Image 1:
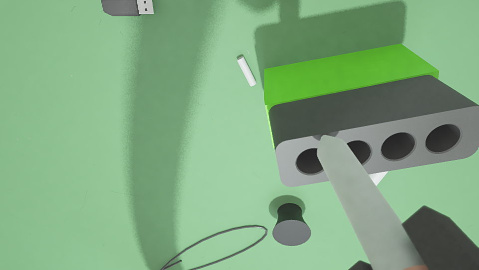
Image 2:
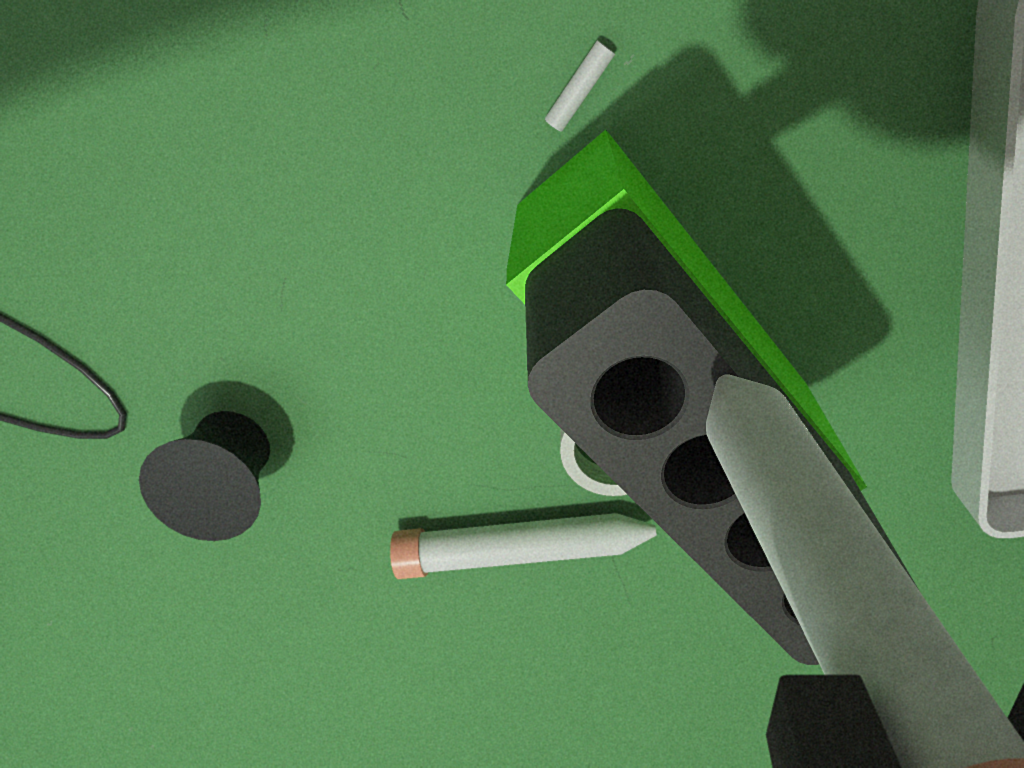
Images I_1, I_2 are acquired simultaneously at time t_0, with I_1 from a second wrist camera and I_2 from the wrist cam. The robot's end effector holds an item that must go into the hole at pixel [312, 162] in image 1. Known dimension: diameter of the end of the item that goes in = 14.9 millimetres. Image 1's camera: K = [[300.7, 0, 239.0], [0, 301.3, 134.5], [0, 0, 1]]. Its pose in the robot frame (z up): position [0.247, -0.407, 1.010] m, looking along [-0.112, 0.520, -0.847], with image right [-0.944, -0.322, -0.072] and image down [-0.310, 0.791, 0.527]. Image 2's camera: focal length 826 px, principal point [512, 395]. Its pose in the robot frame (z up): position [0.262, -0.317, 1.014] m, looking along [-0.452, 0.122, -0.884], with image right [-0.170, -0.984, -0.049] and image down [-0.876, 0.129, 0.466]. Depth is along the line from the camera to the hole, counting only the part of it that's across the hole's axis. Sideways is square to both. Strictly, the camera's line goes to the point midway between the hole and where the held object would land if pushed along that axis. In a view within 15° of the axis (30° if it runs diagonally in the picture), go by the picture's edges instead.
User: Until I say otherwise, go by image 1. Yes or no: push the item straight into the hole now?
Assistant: No. Swing the item's tail end 3° left and 3° away from the camera, pivoting on its leading end. Move the item 10.6 mm left and 12.3 mm away from the camera. Then guide it straight in.
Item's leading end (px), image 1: [324, 138]
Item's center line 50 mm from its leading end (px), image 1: [361, 200]
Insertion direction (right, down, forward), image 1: [0.00, -0.51, 0.86]
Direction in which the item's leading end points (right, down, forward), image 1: [-0.03, -0.46, 0.89]
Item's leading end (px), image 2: [725, 383]
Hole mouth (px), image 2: [639, 399]
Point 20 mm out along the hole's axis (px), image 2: [655, 460]
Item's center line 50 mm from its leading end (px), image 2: [832, 564]
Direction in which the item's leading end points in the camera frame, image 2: [-0.07, -0.51, 0.86]
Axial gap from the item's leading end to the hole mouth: 0.3 mm
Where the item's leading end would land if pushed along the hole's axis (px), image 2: [725, 382]
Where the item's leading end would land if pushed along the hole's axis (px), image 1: [324, 137]
